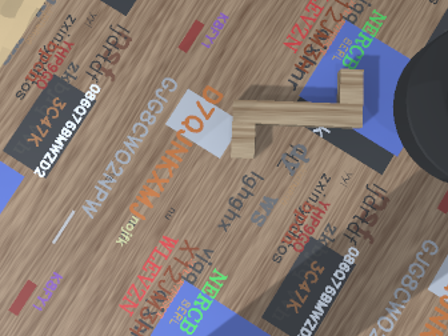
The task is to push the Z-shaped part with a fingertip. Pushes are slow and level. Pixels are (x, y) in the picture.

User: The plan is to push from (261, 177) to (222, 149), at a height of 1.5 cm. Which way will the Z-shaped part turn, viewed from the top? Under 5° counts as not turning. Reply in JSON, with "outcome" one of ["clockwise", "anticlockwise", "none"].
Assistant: {"outcome": "clockwise"}
